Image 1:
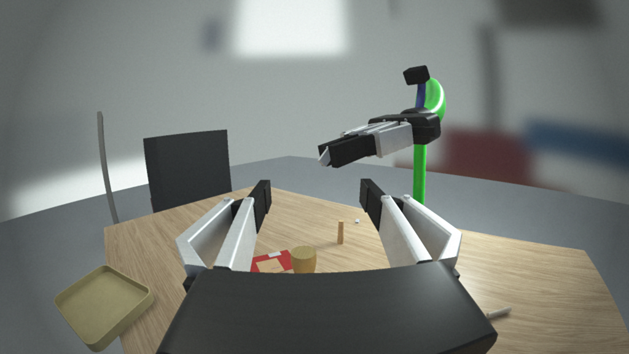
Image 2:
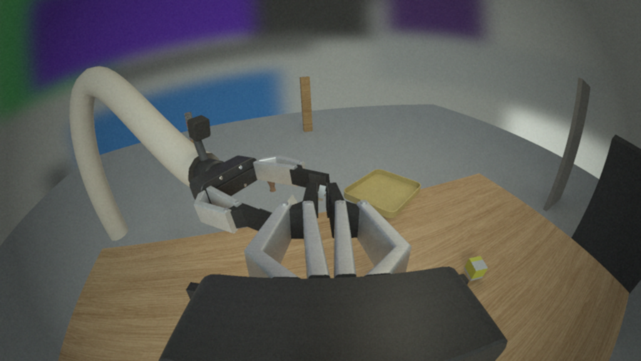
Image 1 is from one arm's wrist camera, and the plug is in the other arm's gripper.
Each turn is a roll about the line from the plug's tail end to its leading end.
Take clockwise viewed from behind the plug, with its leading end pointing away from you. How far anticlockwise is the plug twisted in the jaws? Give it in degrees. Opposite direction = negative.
-13
